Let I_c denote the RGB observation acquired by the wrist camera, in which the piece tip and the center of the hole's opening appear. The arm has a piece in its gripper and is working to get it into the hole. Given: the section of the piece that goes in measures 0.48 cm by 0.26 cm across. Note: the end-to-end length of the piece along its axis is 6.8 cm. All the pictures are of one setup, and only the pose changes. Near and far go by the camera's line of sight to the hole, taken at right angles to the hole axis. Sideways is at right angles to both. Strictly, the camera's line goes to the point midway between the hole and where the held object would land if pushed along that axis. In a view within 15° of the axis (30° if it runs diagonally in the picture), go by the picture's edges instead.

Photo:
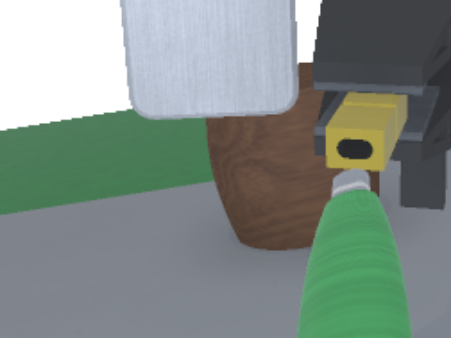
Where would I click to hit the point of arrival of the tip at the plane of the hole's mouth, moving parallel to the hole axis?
x=363, y=150
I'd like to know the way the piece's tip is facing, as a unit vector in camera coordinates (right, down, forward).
[0.02, -0.31, 0.95]

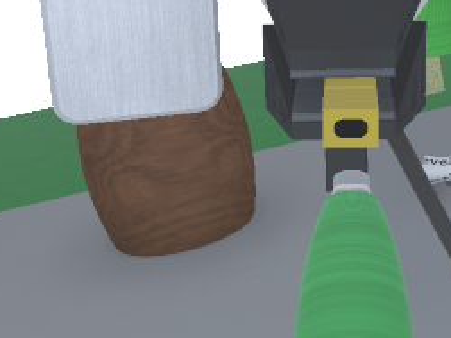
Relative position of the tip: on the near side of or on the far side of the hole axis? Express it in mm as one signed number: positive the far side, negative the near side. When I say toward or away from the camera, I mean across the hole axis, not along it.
0.0
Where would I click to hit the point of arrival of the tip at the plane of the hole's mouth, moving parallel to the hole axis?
x=350, y=128
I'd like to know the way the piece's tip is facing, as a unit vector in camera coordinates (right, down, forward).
[0.02, -0.31, 0.95]
